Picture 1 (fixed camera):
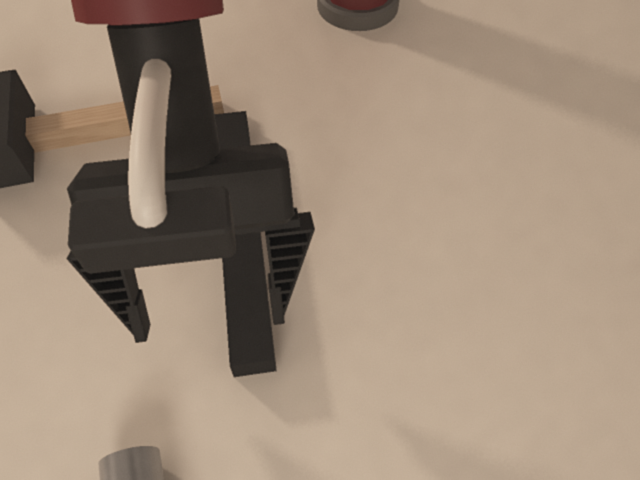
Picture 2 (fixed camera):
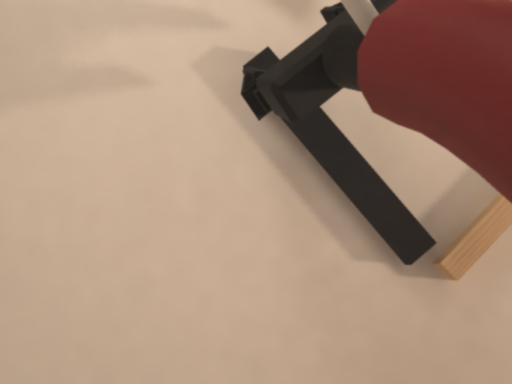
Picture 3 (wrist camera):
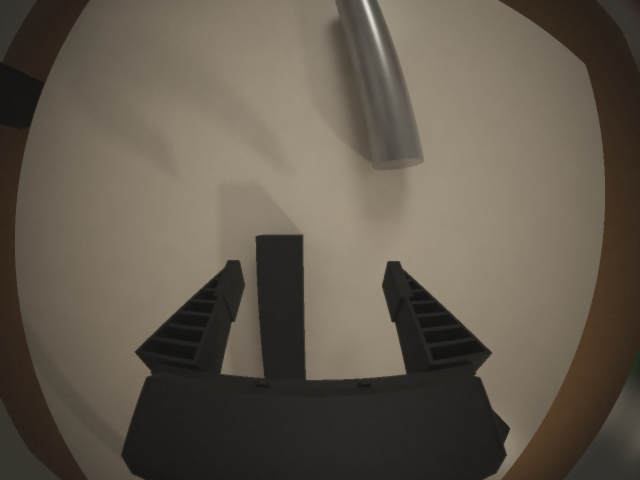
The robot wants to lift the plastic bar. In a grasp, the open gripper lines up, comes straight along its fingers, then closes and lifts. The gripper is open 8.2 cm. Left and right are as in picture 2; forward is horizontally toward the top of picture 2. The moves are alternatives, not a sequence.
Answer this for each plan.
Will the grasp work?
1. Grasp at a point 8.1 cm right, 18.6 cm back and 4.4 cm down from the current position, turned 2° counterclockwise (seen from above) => No.
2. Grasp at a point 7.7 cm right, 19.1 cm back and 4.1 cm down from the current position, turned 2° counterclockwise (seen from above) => No.
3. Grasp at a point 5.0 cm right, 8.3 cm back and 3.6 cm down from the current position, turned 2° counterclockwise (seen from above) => Yes.
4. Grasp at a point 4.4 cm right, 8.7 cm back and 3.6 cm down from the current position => Yes.
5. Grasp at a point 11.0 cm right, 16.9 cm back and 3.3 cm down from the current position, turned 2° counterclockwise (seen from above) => Yes.
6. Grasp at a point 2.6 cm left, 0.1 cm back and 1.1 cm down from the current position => No.
